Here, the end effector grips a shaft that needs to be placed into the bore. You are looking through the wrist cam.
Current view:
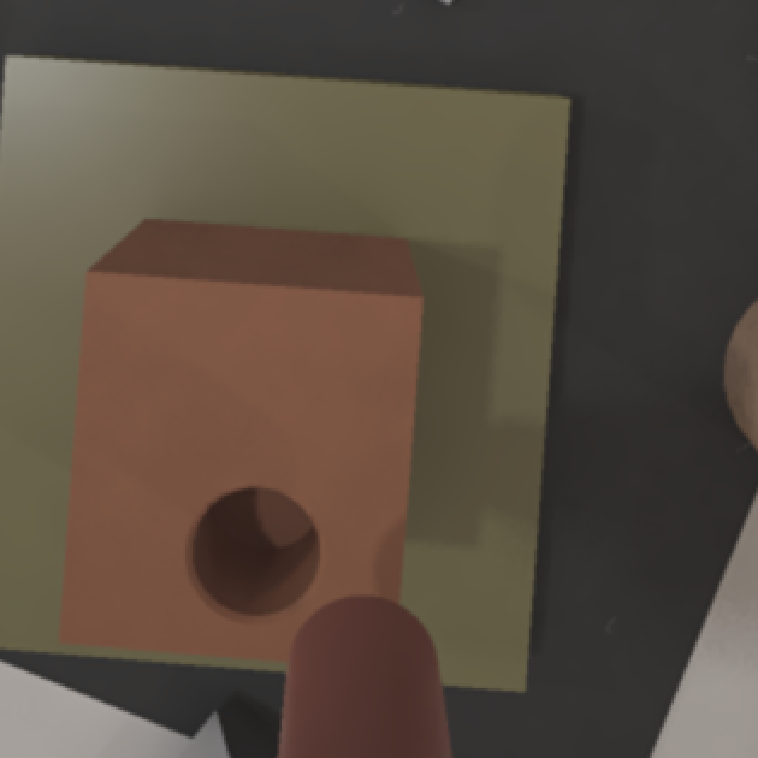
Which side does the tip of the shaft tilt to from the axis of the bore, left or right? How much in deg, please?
0.0°

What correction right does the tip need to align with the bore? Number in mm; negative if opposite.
-21.8
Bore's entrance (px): x=255, y=554
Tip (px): x=363, y=670
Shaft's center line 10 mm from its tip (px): x=364, y=714
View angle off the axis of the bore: 30.1°
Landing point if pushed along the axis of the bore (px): x=361, y=558
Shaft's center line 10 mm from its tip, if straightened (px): x=364, y=714
